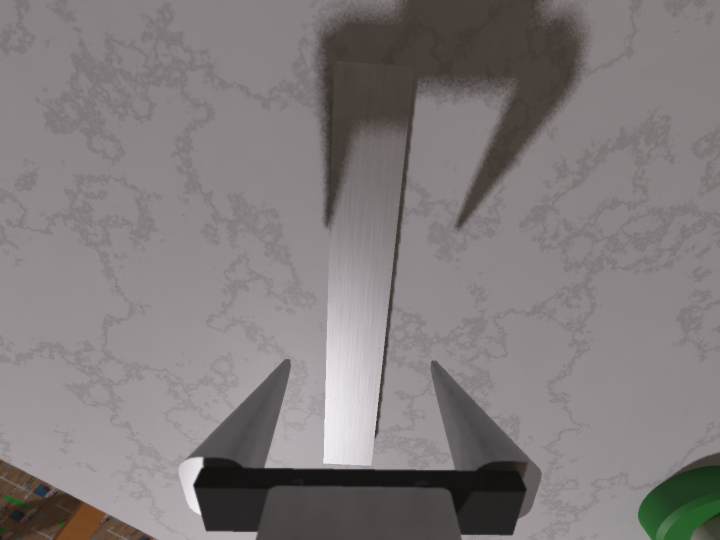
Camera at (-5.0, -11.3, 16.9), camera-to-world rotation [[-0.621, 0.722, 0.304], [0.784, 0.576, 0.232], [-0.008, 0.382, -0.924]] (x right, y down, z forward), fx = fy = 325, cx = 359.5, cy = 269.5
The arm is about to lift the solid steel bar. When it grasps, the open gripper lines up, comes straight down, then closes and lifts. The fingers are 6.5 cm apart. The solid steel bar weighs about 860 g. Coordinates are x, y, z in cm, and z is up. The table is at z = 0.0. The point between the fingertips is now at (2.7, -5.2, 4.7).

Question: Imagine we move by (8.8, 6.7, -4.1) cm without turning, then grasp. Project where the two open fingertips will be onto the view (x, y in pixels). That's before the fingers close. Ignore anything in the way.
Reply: (311, 452) and (403, 453)

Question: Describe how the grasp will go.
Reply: It swings in the fingers, since they grip too far from its center of mass.

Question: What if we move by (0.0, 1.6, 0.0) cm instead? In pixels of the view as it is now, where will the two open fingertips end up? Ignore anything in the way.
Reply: (319, 380) and (456, 382)

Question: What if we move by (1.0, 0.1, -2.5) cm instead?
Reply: (291, 345) and (410, 347)

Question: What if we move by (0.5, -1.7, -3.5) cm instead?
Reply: (273, 312) and (389, 313)

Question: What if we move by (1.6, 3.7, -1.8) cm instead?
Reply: (336, 393) and (453, 394)

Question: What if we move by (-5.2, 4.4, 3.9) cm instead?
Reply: (460, 406) and (655, 408)
